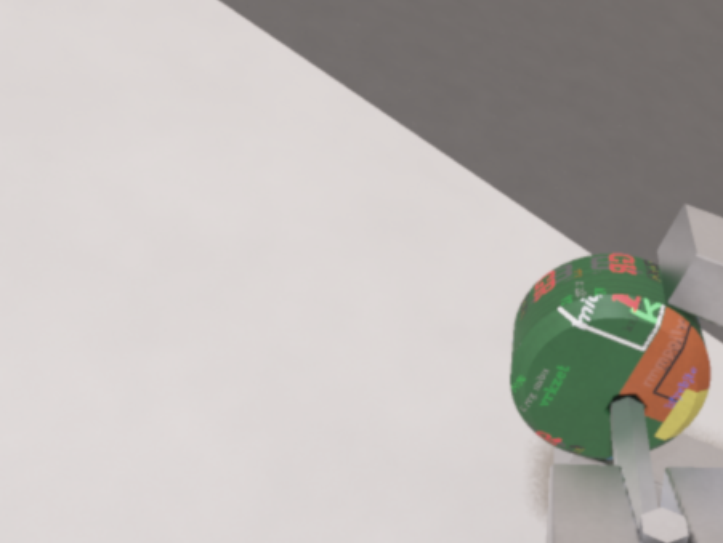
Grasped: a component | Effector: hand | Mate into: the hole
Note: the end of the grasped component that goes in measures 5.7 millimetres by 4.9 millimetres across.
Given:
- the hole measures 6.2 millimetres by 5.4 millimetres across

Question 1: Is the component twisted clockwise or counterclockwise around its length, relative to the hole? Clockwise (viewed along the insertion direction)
counterclockwise
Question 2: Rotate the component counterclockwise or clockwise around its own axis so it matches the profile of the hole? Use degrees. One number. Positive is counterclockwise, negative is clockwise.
-21
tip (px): [626, 410]
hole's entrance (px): [626, 409]
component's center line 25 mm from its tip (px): [639, 521]
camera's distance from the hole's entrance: 13.9 cm
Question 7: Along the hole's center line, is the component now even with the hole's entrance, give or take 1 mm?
yes
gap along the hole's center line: 0.2 mm
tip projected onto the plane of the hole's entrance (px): [626, 409]
